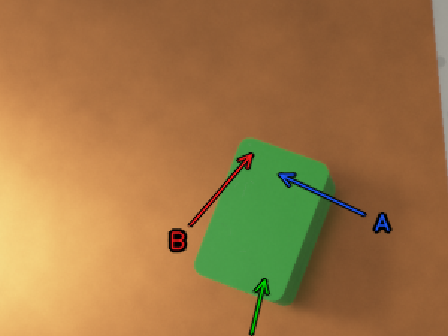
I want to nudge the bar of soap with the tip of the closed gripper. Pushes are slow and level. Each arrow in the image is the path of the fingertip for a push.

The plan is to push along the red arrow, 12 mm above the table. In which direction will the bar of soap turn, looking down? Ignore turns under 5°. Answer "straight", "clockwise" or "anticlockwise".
clockwise
